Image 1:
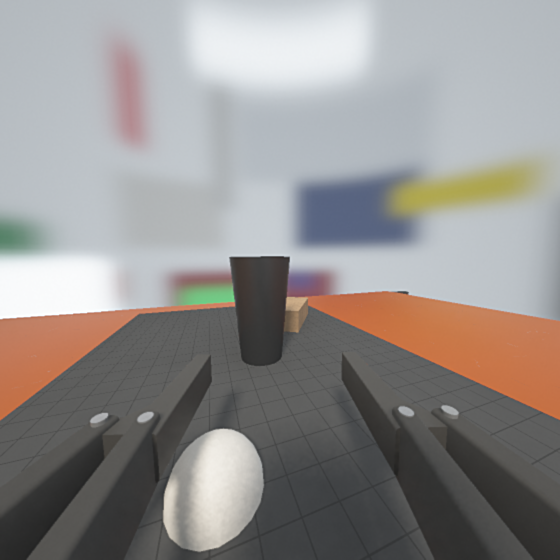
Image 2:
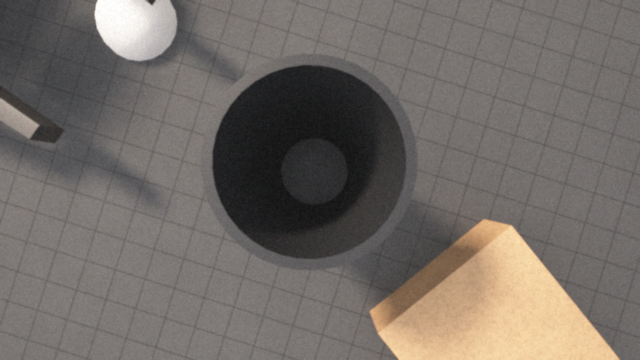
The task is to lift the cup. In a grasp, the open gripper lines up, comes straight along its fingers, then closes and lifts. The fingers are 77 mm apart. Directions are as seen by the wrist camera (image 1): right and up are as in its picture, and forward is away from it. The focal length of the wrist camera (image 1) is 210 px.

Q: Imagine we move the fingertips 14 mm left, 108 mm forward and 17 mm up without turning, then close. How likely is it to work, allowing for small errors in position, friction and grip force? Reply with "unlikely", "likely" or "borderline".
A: likely

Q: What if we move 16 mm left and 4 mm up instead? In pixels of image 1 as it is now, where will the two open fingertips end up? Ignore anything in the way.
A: [184, 360] and [314, 358]

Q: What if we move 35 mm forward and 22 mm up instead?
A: [226, 319] and [328, 317]

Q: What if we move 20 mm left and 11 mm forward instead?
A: [185, 361] and [305, 359]

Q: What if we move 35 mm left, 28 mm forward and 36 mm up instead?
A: [176, 301] and [282, 300]

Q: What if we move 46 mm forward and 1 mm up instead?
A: [230, 343] and [325, 341]

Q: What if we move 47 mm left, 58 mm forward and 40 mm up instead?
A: [179, 294] and [268, 293]

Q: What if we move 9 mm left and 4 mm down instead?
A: [195, 374] and [325, 372]
